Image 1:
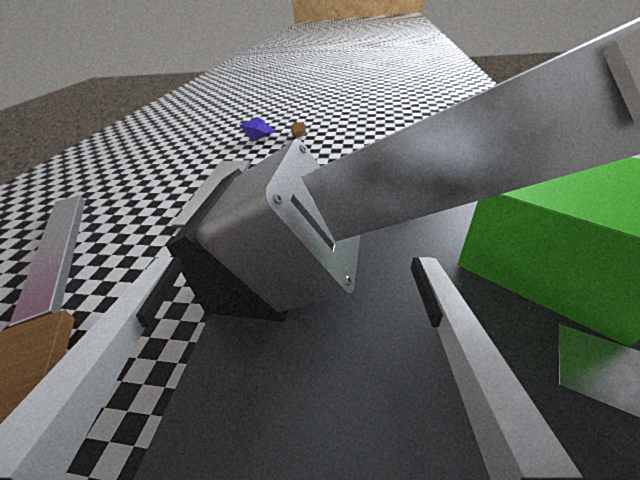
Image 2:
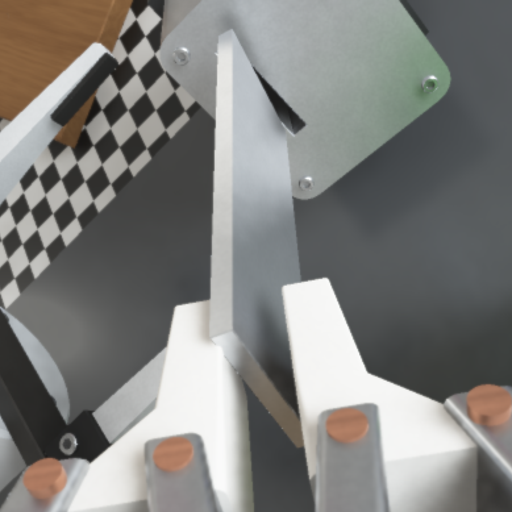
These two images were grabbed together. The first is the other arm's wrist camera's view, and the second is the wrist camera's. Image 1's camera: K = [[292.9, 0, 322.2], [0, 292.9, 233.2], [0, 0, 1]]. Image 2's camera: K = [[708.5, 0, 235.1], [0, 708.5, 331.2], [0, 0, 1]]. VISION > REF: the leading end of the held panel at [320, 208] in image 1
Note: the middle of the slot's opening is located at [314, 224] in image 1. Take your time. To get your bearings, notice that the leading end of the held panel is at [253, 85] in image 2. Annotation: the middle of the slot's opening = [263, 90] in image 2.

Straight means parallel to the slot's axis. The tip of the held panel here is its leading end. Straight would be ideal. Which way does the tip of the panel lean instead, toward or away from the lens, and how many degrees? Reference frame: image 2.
Toward the lens, 4°
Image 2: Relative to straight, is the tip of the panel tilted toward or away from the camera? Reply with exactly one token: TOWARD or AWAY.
TOWARD
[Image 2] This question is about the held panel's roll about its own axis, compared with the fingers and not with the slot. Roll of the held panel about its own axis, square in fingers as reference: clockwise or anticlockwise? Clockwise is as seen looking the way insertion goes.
Anticlockwise
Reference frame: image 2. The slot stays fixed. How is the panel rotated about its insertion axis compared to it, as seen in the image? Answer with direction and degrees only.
clockwise 15 degrees
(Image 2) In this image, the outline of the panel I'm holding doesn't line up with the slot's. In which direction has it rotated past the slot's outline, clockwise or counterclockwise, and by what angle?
Clockwise, 15°.
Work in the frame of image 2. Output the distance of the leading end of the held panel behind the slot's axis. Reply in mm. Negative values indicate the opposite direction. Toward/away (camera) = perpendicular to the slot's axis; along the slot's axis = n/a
-4
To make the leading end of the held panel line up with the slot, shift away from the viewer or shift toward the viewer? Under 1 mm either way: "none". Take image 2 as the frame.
Away
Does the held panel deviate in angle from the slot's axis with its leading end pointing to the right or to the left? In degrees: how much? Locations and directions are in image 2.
Right, 3°
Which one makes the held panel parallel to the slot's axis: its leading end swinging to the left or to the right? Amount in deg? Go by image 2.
Left, 3°
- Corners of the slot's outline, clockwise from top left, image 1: [293, 194], [334, 244], [333, 251], [290, 200]
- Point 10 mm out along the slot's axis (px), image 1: [334, 215]
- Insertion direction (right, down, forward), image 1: [-0.81, 0.33, 0.48]
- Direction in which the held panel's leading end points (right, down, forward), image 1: [-0.81, 0.25, 0.53]
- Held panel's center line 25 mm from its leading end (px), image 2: [256, 140]
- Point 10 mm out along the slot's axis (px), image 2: [266, 107]
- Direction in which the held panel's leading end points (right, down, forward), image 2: [0.00, -0.72, 0.70]
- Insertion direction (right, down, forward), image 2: [-0.05, -0.65, 0.76]
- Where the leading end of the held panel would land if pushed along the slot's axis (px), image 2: [251, 75]
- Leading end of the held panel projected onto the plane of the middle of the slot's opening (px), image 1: [307, 214]
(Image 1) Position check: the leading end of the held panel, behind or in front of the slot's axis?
In front
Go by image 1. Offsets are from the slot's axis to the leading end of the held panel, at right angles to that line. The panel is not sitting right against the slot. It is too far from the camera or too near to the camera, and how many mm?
Too near to the camera, by 2 mm.
